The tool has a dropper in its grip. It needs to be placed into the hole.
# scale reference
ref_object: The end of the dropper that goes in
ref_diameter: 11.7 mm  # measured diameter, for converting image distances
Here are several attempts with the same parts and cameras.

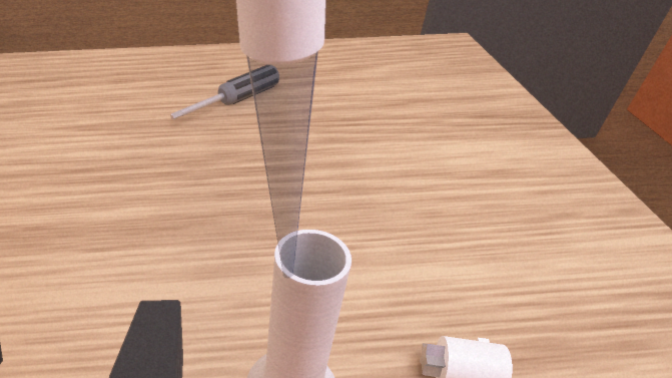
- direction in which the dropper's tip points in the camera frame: [0.10, 0.73, 0.68]

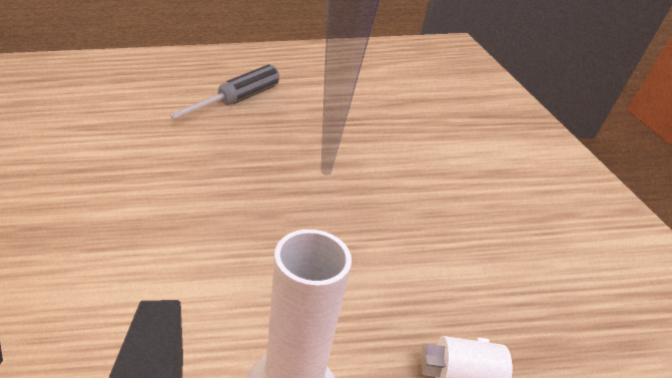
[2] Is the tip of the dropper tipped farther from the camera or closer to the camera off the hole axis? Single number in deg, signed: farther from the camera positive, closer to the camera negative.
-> 0
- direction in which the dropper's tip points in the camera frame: [0.01, 0.72, 0.69]

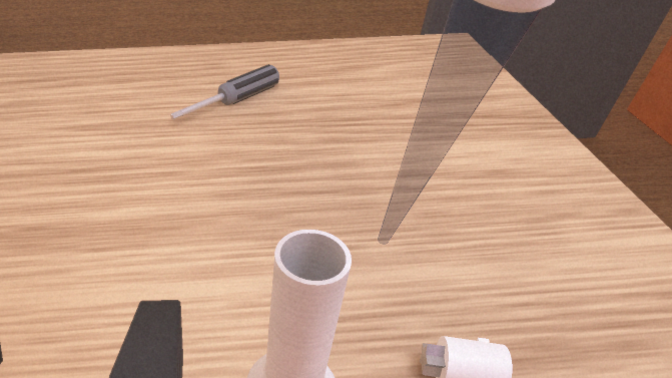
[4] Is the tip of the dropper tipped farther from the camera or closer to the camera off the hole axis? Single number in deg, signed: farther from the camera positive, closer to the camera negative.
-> 4
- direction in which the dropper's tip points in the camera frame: [-0.07, 0.65, 0.76]

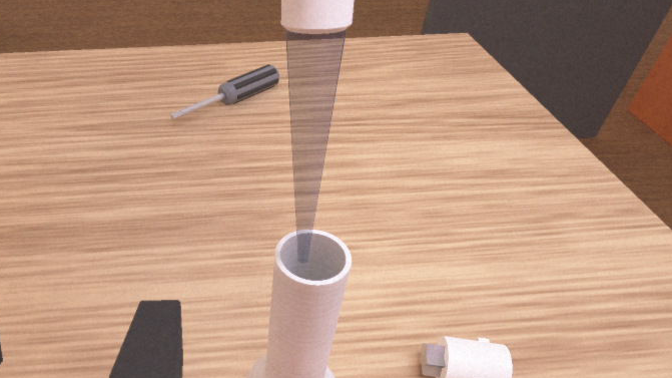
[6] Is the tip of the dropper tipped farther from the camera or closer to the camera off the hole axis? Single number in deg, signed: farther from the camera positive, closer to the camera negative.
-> -12
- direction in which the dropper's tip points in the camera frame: [0.03, 0.85, 0.52]

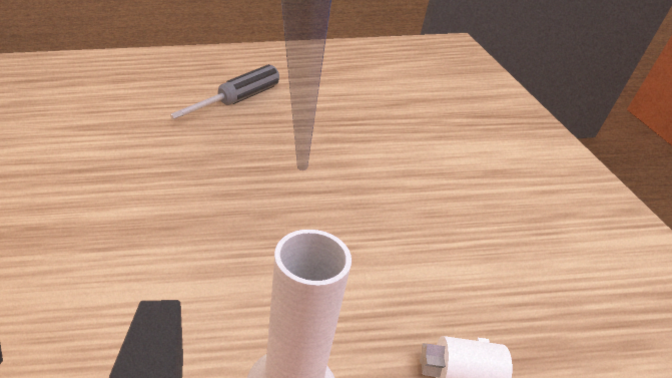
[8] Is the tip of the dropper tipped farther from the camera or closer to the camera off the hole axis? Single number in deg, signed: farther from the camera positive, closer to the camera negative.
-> 2
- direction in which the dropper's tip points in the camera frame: [0.08, 0.70, 0.71]

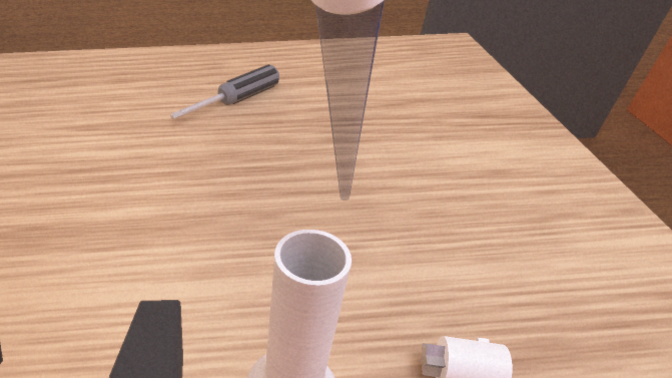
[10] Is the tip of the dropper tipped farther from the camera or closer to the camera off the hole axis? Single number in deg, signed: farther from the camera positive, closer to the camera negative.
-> 12
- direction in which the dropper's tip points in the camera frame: [0.17, 0.58, 0.80]
